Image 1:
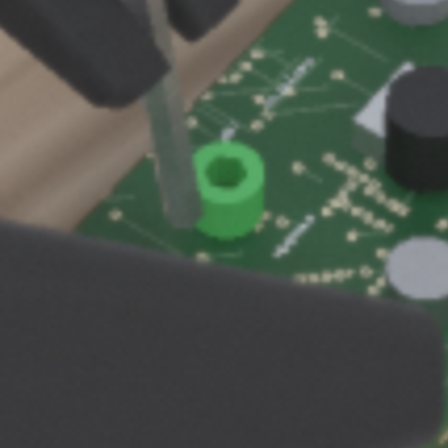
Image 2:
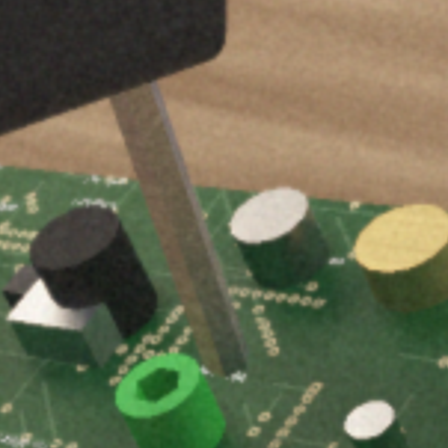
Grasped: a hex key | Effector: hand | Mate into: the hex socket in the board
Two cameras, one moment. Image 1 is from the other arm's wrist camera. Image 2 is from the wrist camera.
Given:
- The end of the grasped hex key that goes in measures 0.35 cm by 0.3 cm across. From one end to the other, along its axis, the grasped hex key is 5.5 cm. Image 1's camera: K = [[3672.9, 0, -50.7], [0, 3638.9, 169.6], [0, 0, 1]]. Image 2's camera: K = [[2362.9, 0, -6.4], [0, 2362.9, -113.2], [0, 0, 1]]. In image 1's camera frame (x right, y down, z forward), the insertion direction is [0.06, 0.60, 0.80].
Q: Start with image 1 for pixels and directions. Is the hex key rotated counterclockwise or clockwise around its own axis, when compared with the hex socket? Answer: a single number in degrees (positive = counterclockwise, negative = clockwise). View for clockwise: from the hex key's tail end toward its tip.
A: -2
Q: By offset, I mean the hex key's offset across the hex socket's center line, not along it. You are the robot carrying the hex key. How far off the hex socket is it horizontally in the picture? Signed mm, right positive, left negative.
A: -3.5 mm
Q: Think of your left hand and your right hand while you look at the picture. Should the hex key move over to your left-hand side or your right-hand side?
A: It should move over to the right-hand side.
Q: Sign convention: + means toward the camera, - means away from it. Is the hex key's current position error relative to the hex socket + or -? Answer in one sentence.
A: The error is +.
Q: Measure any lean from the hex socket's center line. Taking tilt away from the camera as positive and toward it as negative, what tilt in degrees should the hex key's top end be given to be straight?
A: +6°
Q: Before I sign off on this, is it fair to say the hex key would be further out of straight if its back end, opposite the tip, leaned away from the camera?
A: No
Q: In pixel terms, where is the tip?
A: (184, 214)
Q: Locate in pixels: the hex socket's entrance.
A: (225, 172)
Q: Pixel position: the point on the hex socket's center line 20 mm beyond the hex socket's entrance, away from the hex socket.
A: (226, 27)
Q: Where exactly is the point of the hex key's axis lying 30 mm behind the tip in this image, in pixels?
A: (147, 25)
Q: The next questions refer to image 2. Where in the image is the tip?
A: (228, 362)
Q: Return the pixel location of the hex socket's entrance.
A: (157, 384)
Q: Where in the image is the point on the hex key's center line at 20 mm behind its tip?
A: (153, 149)
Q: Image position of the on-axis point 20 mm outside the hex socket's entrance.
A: (50, 173)
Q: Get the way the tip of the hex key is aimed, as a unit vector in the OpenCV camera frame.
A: [0.30, 0.81, 0.50]
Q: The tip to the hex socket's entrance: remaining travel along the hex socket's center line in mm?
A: 2.6 mm
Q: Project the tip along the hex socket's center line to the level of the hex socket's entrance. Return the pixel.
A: (241, 389)
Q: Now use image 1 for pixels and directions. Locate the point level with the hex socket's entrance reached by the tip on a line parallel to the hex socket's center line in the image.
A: (184, 232)
